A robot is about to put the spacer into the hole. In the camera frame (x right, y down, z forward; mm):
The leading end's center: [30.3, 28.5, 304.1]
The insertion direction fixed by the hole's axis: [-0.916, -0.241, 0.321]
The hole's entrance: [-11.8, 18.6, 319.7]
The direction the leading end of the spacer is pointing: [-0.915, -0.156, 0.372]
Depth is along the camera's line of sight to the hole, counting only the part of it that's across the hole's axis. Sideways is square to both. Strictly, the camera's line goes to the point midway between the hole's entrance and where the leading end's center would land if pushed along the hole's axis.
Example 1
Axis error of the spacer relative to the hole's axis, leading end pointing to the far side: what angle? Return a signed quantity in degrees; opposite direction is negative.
4

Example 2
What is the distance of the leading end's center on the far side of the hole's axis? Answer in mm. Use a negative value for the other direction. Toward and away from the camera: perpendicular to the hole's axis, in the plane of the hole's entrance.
-1

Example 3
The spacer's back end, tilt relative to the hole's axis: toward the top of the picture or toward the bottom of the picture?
up

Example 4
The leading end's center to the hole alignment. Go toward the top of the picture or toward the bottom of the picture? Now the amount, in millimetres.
down, 1 mm
